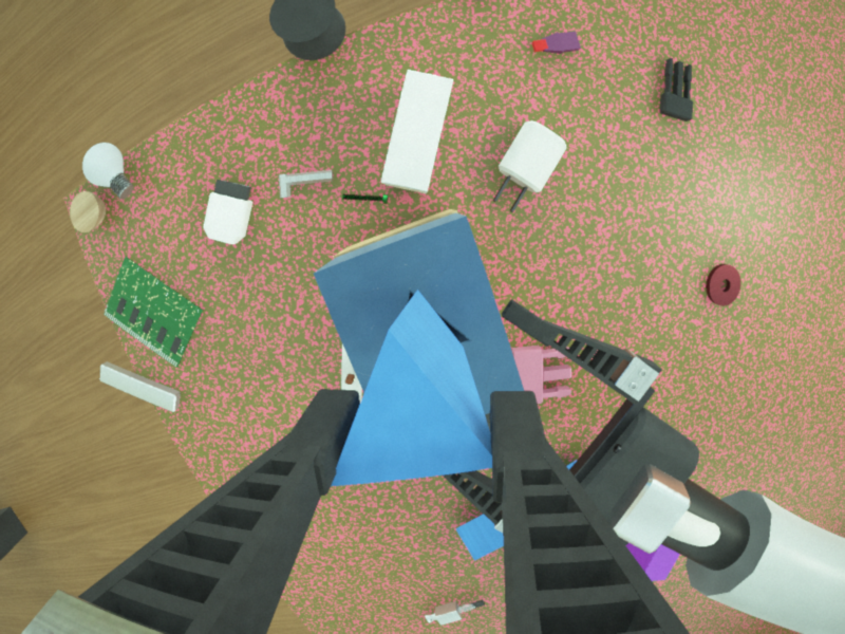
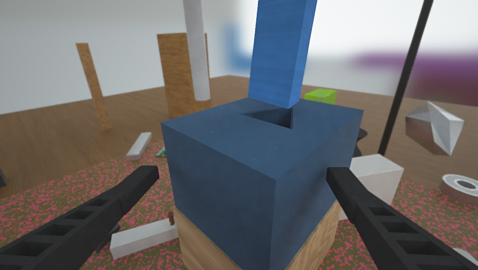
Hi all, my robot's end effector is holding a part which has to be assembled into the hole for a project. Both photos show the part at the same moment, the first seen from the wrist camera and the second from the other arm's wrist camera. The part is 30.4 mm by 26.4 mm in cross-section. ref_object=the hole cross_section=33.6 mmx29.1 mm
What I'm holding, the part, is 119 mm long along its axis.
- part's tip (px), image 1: [424, 331]
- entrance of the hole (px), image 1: [425, 333]
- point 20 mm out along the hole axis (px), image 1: [426, 347]
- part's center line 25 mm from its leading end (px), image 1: [422, 341]
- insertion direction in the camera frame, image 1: [-0.01, -0.24, 0.97]
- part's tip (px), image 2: [277, 101]
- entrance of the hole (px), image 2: [273, 115]
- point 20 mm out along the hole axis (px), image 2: [275, 77]
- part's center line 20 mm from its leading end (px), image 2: [283, 62]
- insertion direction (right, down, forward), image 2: [0.01, 0.91, 0.41]
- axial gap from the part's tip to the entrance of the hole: 7 mm
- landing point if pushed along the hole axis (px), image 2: [277, 114]
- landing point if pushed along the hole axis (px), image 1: [423, 326]
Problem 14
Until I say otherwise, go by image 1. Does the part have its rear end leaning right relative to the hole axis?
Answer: no
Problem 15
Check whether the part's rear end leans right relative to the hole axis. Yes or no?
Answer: no
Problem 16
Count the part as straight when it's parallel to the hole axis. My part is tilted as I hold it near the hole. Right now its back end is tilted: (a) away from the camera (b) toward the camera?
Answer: b
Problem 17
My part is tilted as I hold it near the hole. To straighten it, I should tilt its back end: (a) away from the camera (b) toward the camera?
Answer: a
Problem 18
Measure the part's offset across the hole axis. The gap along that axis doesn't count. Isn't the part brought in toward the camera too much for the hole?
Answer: Yes
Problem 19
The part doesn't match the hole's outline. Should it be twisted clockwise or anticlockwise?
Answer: anticlockwise
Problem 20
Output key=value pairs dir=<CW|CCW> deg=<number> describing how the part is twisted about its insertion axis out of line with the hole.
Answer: dir=CW deg=12
